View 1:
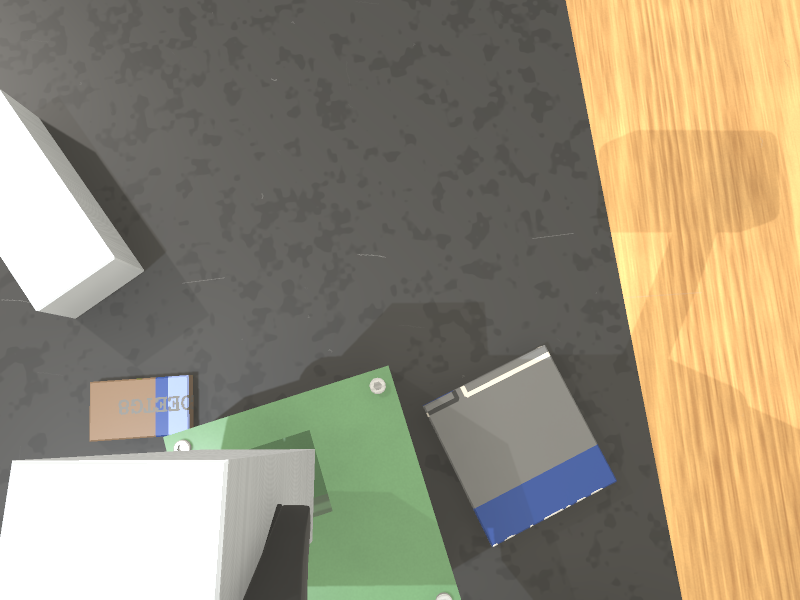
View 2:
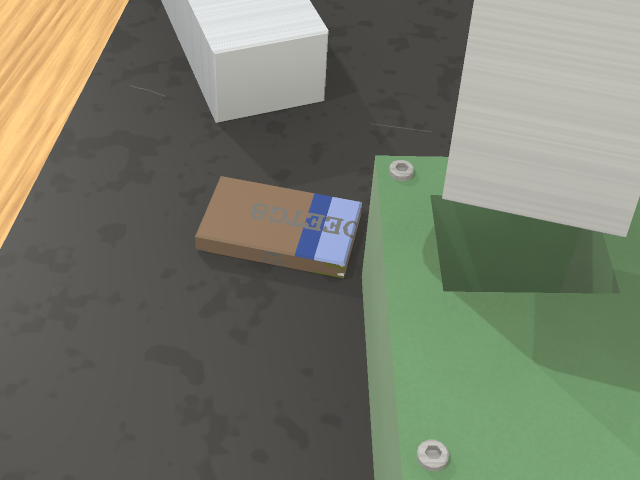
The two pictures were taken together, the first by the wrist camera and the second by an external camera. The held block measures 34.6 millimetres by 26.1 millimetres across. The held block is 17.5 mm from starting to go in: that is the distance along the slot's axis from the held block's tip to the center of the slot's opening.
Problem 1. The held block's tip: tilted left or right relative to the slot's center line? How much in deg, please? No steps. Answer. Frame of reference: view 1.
Right, 1°
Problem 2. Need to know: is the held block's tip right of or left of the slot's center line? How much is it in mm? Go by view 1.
Right, 0.1 mm
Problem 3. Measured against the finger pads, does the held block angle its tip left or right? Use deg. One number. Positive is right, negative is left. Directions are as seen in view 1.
1
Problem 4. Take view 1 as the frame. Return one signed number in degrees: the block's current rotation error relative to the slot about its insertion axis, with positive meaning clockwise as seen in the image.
17
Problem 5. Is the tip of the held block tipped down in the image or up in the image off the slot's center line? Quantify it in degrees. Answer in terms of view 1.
Down, 5°
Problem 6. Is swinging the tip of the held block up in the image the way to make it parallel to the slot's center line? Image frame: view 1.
Yes
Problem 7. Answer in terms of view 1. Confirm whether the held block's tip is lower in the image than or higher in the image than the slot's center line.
Higher
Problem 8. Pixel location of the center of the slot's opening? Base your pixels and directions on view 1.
(268, 487)
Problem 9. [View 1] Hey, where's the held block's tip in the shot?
(256, 494)
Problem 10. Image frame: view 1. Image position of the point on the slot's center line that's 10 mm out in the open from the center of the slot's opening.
(261, 492)
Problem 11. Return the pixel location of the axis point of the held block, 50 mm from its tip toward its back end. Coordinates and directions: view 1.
(196, 516)
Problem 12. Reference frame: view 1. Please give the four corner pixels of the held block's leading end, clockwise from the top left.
(204, 451), (313, 450), (310, 538), (197, 538)
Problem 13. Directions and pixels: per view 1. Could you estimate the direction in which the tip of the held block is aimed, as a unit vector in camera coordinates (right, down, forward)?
[0.02, 0.24, 0.97]
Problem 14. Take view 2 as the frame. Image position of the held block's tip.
(539, 179)
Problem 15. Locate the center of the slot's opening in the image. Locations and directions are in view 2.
(521, 242)
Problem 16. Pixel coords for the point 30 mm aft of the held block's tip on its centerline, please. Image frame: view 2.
(571, 46)
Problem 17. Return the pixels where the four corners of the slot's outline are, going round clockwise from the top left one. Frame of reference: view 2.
(430, 195), (592, 197), (620, 293), (443, 291)
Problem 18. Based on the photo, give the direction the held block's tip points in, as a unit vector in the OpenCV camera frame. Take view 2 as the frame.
[-0.04, 0.75, 0.66]
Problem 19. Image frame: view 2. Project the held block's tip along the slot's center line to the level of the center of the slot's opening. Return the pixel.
(522, 239)
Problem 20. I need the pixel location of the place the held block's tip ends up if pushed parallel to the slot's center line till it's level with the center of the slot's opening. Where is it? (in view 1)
(269, 483)
